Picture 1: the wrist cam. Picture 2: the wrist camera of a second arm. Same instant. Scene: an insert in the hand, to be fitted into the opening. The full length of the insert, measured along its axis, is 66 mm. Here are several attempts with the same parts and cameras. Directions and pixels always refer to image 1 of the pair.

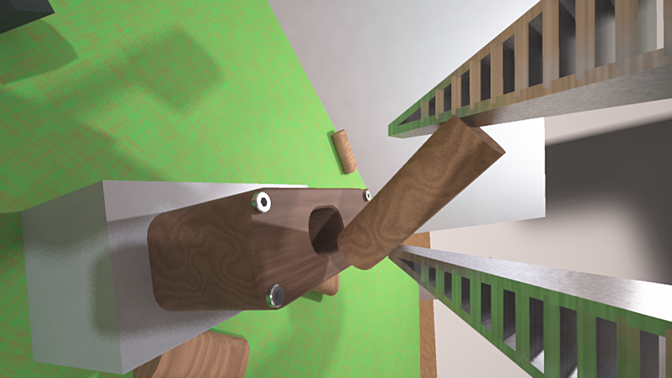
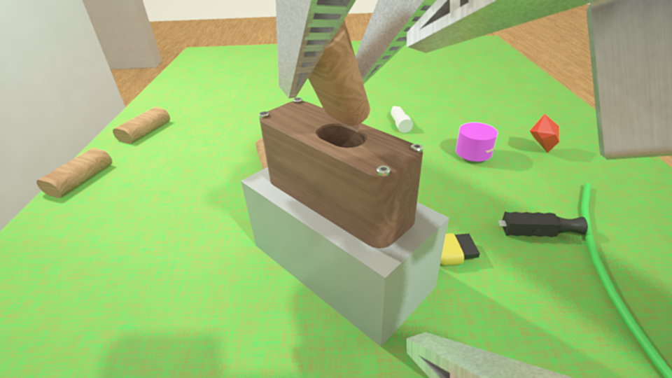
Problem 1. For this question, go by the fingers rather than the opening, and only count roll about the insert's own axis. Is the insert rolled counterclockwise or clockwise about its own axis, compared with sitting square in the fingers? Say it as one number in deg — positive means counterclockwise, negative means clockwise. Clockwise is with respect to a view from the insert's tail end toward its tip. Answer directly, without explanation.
+10.5
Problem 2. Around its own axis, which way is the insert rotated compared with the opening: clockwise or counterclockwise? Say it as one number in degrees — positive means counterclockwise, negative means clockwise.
+2.3
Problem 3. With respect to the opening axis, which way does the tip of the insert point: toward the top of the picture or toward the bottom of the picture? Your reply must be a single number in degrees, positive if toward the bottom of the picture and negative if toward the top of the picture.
+29.9
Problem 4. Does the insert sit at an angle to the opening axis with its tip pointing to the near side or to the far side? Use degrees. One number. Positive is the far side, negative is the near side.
+17.4
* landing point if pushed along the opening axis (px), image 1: (336, 249)
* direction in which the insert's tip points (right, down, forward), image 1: [-0.55, 0.67, 0.50]

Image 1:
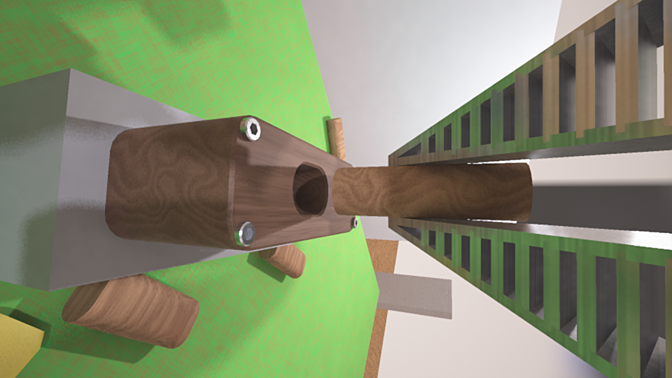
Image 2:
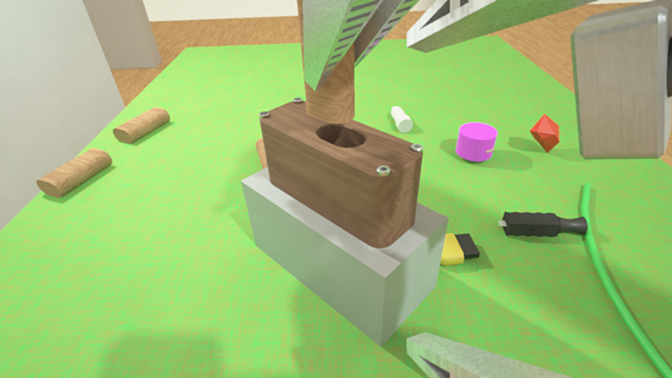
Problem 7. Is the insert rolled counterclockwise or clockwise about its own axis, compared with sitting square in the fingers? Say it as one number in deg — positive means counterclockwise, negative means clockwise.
0.0
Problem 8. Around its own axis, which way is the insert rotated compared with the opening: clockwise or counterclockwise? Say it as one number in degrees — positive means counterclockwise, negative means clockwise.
+4.0
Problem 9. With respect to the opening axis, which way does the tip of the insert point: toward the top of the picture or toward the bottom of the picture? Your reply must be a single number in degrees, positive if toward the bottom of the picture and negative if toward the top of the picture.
0.0
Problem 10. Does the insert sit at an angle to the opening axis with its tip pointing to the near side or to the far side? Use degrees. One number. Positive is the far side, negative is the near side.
0.0
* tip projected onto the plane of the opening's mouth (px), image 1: (320, 191)
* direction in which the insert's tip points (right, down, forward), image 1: [-0.93, 0.00, 0.37]

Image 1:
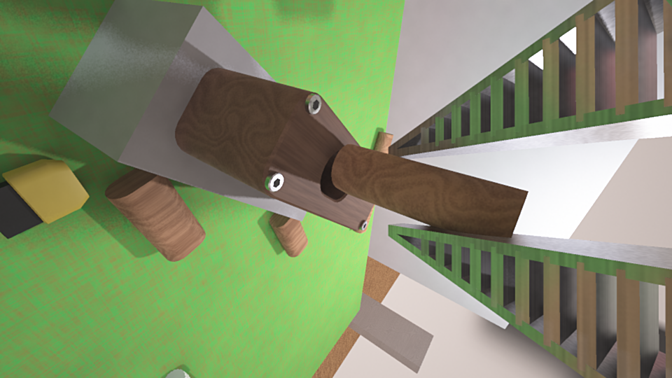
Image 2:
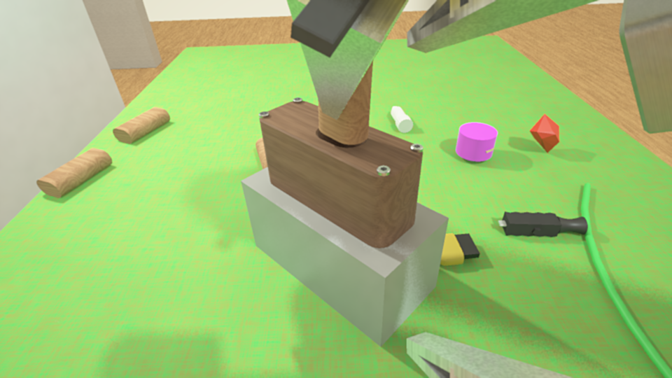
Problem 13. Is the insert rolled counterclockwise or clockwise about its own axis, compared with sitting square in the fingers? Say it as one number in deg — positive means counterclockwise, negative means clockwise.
-15.4
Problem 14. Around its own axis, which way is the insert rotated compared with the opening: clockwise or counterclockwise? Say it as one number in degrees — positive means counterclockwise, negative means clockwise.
+1.5
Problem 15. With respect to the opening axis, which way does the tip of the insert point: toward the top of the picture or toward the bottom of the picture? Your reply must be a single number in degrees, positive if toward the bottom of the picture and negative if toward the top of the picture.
+2.8
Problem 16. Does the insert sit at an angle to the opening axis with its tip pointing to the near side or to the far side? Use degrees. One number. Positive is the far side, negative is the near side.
+4.4
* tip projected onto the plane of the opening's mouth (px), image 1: (339, 166)
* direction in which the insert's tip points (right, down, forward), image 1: [-0.80, -0.30, 0.52]

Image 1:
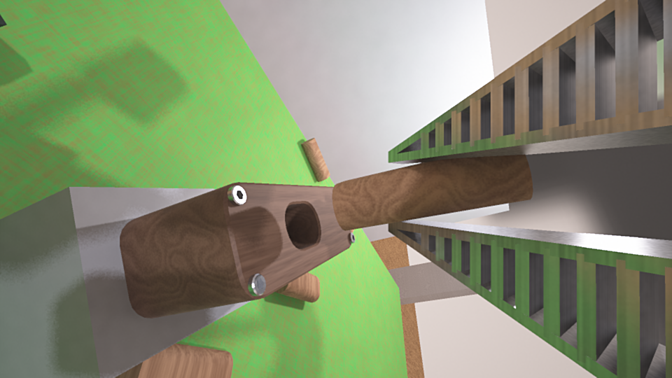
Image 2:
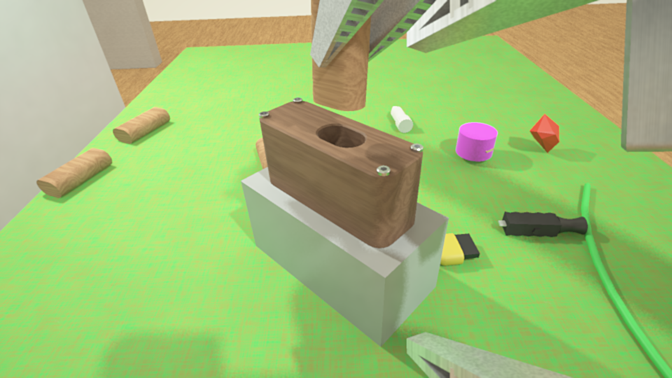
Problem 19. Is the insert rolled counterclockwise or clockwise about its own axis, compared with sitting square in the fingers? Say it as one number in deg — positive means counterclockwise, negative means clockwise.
+8.4
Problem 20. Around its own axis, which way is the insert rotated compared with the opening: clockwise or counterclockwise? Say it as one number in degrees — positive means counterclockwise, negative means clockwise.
+8.5
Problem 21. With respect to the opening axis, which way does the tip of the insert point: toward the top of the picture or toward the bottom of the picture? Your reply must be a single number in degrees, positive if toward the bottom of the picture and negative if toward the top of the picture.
-4.0
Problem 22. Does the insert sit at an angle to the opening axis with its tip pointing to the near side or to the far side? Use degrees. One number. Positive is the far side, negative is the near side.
+0.3
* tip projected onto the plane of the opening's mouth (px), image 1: (300, 217)
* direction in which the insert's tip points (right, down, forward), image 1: [-0.91, 0.21, 0.35]
